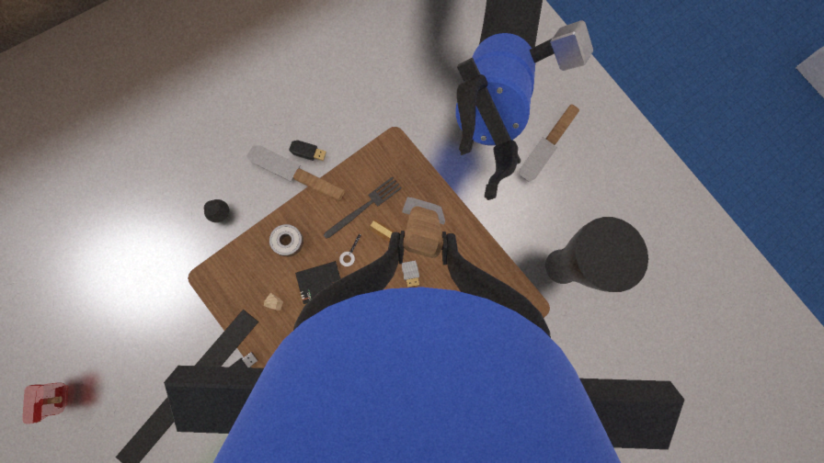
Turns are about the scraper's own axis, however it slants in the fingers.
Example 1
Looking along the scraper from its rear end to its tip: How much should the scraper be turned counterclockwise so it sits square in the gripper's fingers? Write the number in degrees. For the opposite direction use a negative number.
15
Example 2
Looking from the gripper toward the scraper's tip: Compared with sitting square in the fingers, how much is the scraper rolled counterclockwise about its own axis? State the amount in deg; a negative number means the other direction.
-15
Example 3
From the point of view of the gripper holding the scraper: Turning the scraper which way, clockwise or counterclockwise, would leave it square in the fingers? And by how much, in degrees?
Counterclockwise, 15 degrees
